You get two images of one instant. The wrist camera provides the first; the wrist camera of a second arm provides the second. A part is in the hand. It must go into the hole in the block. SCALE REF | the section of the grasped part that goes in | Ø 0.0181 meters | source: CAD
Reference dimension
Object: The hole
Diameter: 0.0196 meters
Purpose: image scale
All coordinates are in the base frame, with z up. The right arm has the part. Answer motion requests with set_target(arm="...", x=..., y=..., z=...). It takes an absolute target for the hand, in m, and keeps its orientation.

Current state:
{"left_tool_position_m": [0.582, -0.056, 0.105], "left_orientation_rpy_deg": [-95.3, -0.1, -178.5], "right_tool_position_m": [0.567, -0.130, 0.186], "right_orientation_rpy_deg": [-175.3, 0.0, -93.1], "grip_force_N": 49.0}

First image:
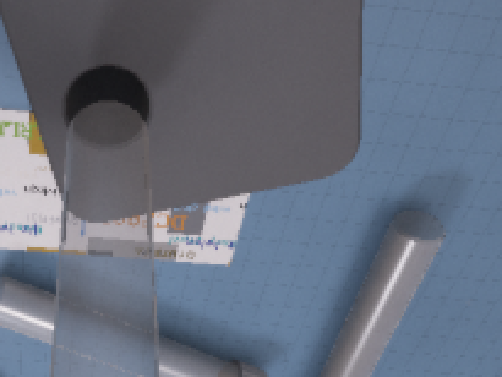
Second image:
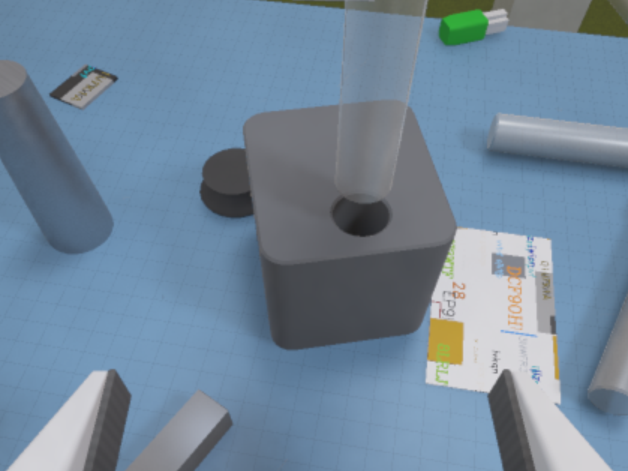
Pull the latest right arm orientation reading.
[-175.3, 0.0, -93.1]
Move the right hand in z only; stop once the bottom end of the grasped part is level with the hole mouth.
set_target(arm="right", x=0.567, y=-0.130, z=0.173)
